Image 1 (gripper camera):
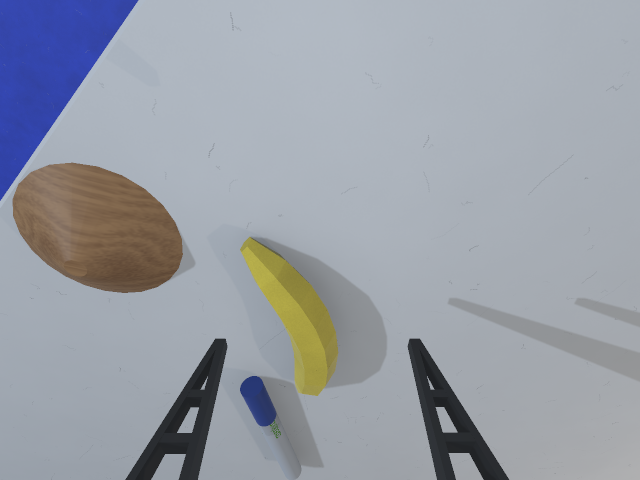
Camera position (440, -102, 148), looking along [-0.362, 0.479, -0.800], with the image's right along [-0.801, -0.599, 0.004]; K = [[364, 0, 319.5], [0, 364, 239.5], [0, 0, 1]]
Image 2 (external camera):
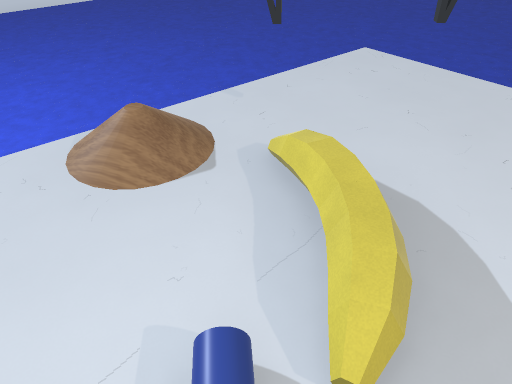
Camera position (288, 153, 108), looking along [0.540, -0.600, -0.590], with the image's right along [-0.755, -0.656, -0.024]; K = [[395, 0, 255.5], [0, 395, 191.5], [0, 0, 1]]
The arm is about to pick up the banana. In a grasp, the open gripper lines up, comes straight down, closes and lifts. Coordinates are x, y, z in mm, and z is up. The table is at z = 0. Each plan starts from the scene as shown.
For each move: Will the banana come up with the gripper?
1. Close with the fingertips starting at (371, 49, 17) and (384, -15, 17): No
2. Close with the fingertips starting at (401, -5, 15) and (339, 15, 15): No
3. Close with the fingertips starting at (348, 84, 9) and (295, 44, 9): Yes
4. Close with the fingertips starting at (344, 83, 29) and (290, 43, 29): No
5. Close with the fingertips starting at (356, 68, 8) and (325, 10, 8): Yes
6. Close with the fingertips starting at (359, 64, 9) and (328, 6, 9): Yes
